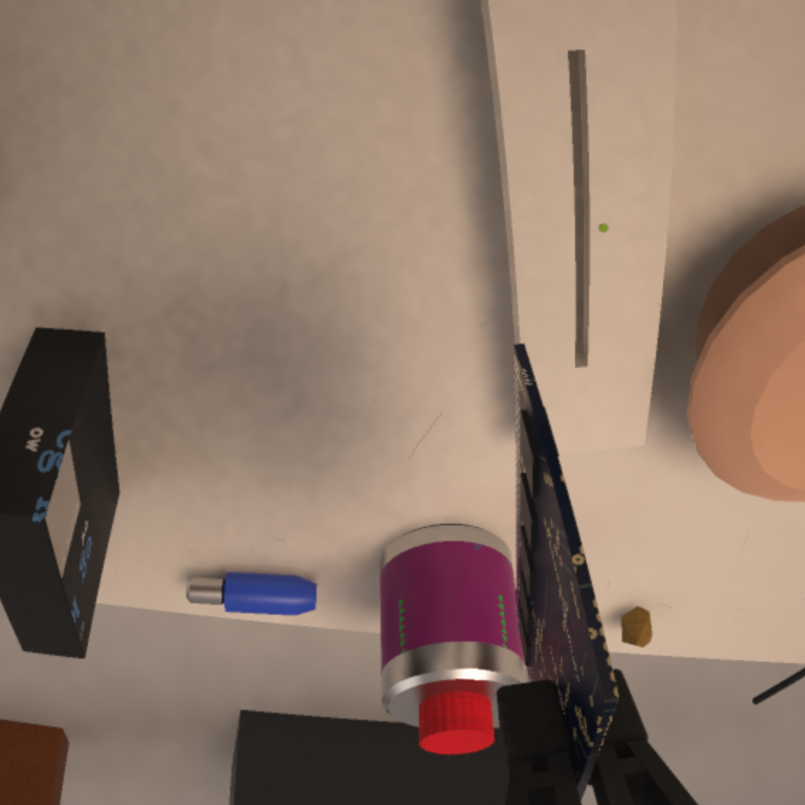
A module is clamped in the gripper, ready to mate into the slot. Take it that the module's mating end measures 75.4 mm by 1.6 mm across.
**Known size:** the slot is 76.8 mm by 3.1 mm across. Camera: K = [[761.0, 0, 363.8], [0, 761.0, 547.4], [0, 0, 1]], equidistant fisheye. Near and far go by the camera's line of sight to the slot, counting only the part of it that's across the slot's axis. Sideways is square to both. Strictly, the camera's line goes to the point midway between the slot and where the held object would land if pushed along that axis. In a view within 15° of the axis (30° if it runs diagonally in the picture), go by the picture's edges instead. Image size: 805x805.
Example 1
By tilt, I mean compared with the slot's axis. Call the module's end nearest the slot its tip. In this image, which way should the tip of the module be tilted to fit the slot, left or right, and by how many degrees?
Right, 3 degrees
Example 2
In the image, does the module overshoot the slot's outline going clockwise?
Yes.
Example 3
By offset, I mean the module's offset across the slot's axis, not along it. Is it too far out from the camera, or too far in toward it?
Too far out from the camera, 23 mm.
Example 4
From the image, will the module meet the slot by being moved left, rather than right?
No
